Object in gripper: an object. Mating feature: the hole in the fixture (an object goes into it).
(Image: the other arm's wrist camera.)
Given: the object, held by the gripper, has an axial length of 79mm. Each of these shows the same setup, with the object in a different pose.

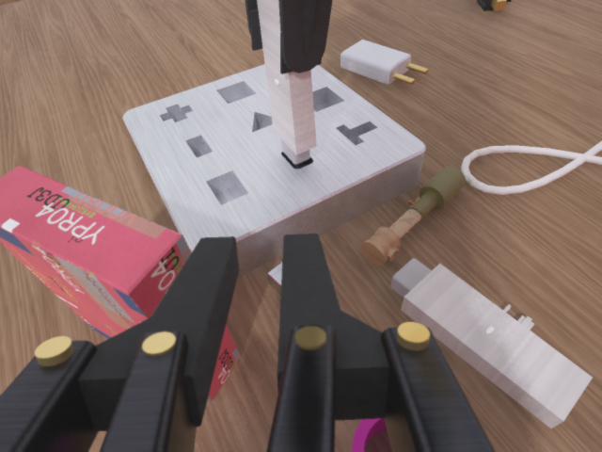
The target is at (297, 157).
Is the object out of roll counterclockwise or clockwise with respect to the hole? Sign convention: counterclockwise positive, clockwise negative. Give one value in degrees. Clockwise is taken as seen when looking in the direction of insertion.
0

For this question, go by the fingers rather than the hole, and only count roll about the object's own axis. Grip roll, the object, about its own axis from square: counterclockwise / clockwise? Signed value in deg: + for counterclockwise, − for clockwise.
-2

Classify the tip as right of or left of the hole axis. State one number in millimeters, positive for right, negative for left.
-0.5
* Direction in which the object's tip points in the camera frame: [0.06, 0.65, 0.75]
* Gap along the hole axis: 1.4 mm

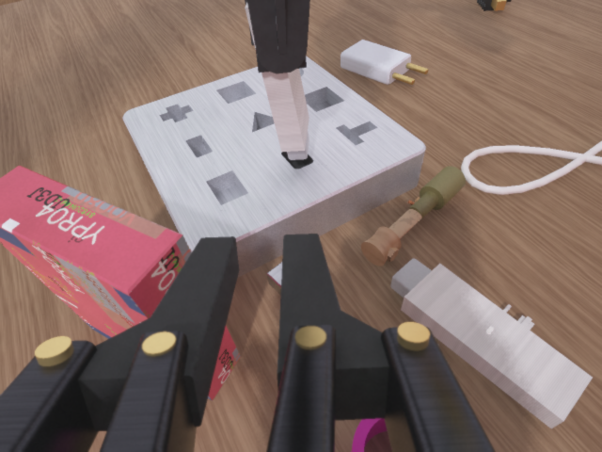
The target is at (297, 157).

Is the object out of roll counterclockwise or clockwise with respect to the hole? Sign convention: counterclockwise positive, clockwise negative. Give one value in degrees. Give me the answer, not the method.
-36

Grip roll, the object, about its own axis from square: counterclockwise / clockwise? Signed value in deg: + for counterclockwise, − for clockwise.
-17

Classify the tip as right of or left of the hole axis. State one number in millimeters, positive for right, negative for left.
+1.6
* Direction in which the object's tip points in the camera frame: [0.16, 0.60, 0.78]
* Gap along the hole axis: 4.4 mm

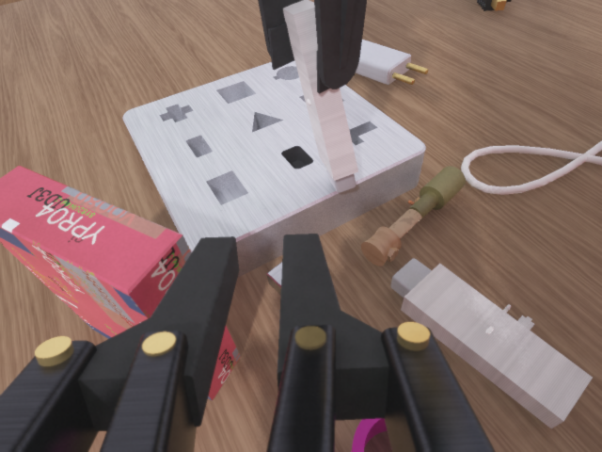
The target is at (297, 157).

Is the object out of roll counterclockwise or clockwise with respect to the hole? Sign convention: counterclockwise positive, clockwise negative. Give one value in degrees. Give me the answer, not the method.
-15

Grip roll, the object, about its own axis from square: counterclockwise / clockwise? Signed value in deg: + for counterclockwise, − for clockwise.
-27

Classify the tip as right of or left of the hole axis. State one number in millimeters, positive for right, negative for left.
+22.6
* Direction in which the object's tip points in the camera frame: [0.25, 0.76, 0.60]
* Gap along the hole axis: 3.5 mm

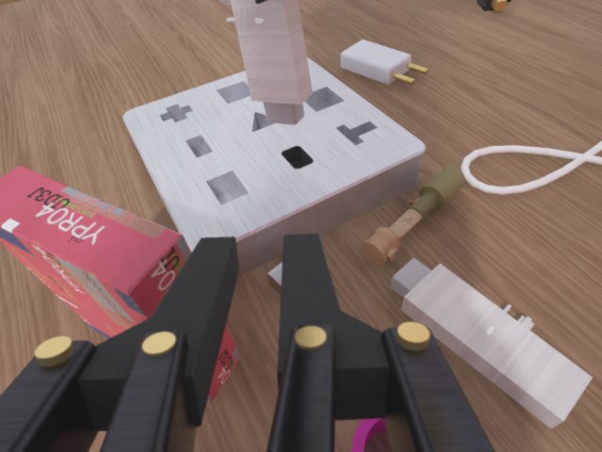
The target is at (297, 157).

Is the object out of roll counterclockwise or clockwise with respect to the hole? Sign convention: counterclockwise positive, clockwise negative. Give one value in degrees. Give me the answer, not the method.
+34

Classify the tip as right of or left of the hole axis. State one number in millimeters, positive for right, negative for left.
-3.5
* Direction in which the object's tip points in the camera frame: [0.14, 0.75, 0.64]
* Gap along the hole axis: 30.7 mm

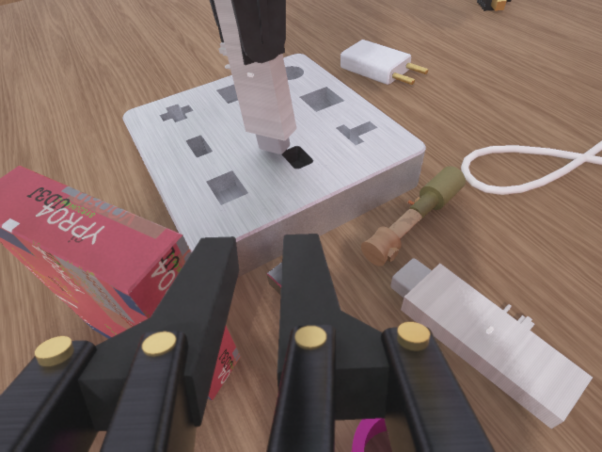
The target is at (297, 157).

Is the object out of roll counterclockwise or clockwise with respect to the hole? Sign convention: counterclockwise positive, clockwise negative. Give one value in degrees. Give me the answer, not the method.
+29

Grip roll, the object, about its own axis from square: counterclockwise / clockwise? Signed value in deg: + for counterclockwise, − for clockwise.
+30

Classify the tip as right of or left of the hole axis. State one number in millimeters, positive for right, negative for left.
-11.5
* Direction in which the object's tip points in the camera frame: [0.12, 0.69, 0.71]
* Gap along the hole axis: 2.4 mm

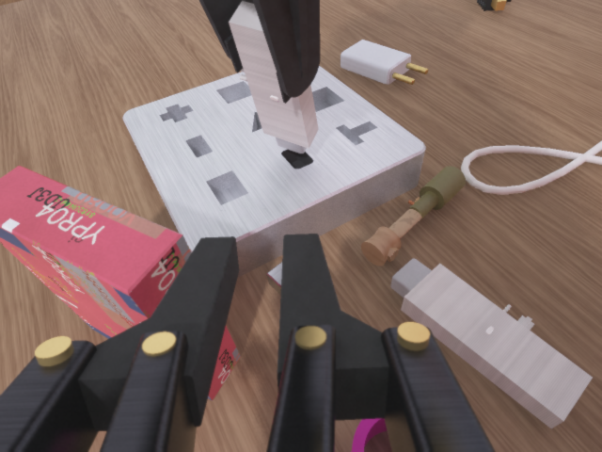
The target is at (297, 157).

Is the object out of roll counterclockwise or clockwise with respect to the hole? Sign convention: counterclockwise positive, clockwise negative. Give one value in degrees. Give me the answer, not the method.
+34

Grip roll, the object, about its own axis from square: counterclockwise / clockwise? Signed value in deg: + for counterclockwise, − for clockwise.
+15

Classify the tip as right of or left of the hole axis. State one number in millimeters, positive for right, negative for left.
-1.0
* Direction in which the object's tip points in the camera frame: [0.10, 0.34, 0.94]
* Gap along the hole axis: 8.1 mm
